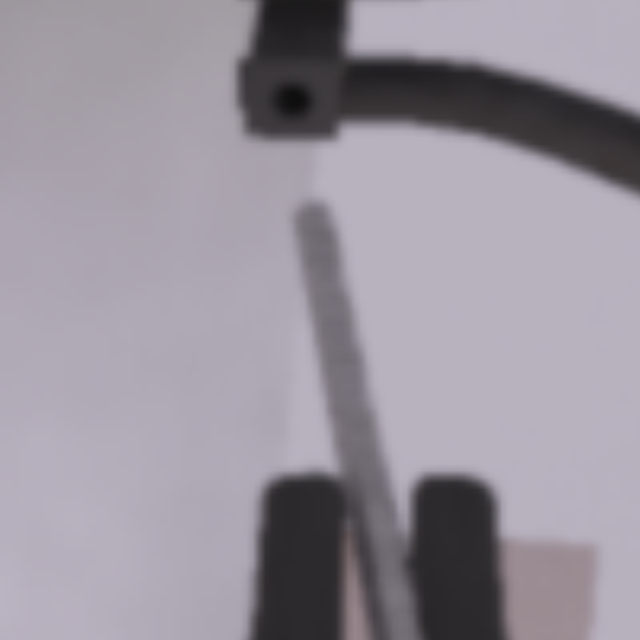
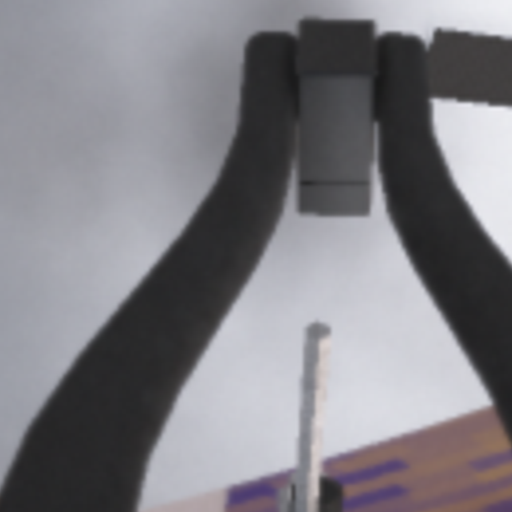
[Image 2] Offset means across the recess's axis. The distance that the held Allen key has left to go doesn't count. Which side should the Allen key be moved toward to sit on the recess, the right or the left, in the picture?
right
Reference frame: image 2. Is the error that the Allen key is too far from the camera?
No
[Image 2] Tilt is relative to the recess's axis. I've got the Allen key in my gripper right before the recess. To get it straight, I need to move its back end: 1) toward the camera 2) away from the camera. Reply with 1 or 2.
2
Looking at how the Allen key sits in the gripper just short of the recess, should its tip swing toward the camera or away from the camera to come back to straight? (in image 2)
Its tip should swing 9° toward the camera.
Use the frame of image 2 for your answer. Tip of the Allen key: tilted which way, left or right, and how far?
3° to the right
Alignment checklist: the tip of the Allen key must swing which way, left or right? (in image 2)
left
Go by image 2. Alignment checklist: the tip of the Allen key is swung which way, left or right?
right
